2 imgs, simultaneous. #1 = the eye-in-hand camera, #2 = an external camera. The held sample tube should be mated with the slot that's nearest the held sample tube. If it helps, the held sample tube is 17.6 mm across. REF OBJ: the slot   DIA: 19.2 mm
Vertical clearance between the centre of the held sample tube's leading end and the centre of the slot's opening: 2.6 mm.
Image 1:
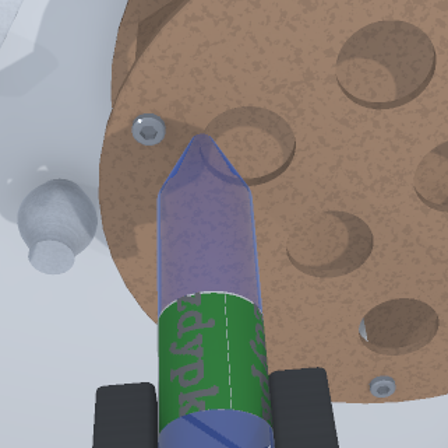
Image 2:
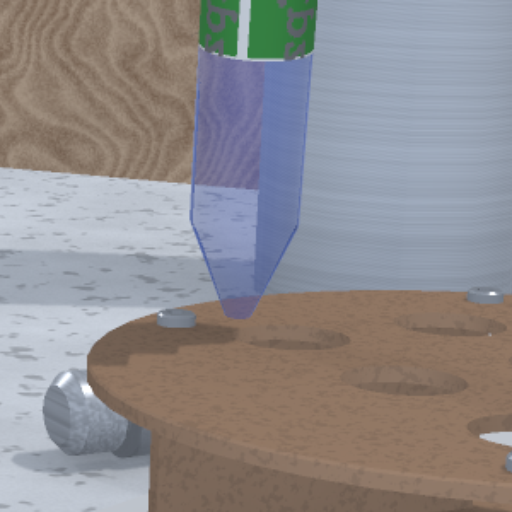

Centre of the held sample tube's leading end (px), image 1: [202, 142]
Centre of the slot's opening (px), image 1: [247, 147]
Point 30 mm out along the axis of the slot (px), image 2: [303, 149]
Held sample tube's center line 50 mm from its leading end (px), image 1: [212, 356]
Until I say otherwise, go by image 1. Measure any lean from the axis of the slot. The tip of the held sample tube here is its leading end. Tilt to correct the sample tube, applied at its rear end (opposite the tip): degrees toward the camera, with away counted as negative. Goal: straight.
9°
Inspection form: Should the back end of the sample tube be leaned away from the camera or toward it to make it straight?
The back end should be leaned 9° toward the camera.
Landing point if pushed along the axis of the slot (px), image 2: [237, 329]
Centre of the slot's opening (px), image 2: [291, 337]
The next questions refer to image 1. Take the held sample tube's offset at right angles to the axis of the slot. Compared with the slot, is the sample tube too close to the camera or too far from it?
Too close
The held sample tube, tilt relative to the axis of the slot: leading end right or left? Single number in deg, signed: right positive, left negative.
-1
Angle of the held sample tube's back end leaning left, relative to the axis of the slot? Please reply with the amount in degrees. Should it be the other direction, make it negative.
-1
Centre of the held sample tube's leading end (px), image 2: [237, 314]
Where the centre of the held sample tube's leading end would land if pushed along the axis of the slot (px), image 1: [202, 134]
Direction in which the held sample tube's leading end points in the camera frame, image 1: [-0.09, -0.77, 0.63]
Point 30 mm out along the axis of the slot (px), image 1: [254, 244]
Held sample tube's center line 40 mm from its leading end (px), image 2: [254, 69]
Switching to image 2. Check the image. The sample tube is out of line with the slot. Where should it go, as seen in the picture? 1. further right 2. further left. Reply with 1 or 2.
1
